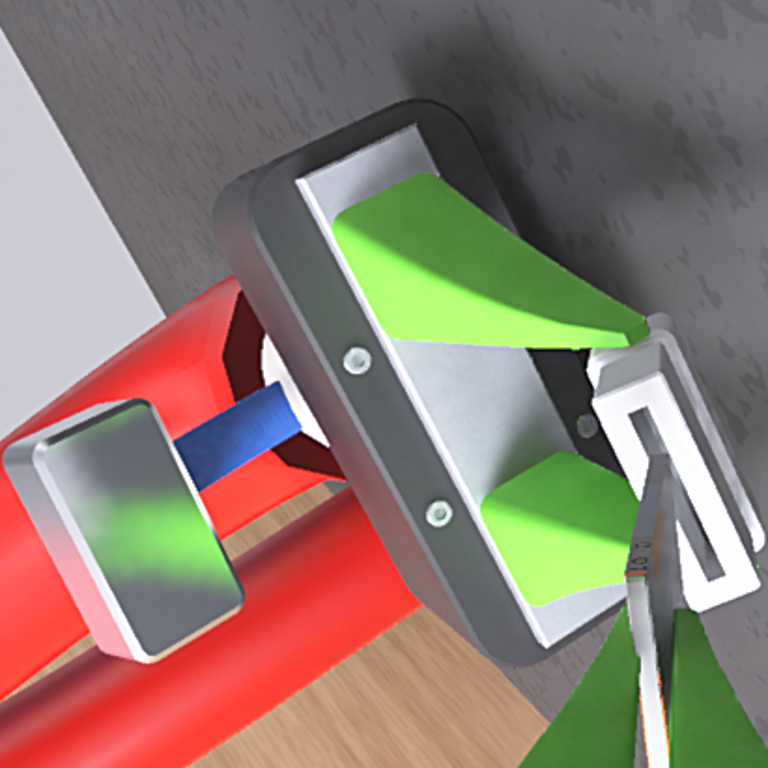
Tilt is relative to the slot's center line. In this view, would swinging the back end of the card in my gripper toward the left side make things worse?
Yes
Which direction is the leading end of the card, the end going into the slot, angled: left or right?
right
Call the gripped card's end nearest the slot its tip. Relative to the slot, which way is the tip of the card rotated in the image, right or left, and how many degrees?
Right, 3 degrees
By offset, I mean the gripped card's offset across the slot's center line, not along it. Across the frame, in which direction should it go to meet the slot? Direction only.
right
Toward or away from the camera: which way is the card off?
Away from the camera
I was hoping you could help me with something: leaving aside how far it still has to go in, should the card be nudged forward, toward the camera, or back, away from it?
forward
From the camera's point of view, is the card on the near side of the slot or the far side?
The far side.
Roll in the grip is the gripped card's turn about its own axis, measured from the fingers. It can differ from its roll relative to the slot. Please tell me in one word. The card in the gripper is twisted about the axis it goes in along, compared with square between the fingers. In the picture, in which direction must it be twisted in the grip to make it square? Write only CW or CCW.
CW
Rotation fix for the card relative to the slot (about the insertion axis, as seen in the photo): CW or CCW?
CCW
